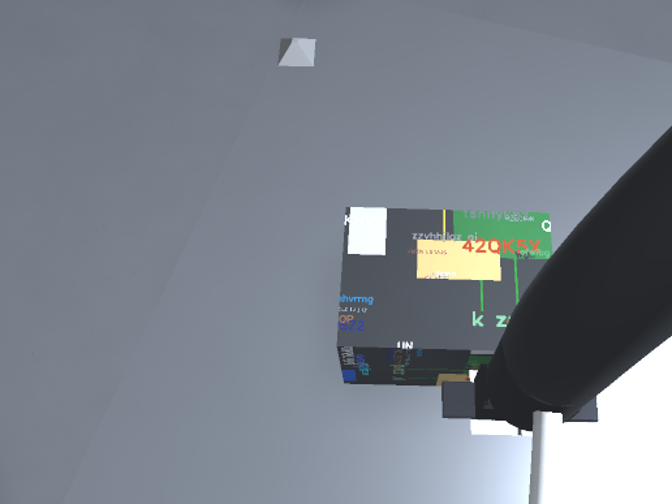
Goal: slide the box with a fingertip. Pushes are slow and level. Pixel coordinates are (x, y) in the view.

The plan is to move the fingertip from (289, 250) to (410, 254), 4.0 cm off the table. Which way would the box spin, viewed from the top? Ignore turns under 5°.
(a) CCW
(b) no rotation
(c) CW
c
